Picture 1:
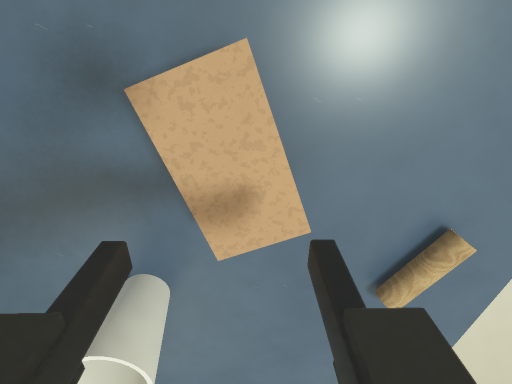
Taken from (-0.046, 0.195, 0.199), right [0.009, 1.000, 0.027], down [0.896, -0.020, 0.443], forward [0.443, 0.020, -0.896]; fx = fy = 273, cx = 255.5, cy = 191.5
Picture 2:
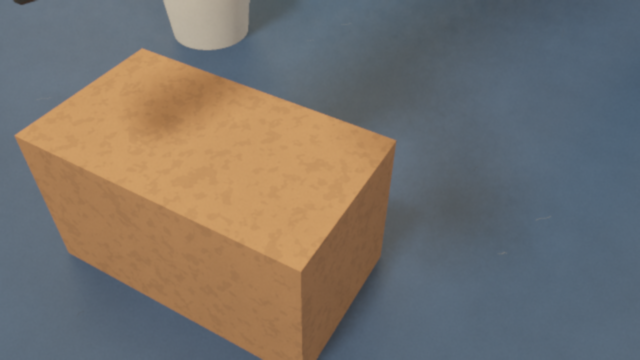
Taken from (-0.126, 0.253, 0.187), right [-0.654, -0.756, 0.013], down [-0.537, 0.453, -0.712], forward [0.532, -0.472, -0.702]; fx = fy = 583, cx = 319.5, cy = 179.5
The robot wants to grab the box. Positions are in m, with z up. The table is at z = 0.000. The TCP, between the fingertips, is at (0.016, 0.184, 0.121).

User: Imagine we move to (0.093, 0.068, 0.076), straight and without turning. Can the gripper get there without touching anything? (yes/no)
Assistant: yes

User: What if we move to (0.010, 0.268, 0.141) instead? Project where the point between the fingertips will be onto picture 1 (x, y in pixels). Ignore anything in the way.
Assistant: (504, 272)

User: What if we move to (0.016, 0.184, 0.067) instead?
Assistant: (229, 187)

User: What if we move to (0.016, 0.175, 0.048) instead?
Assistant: (216, 174)

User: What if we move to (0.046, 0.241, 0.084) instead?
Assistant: (337, 250)
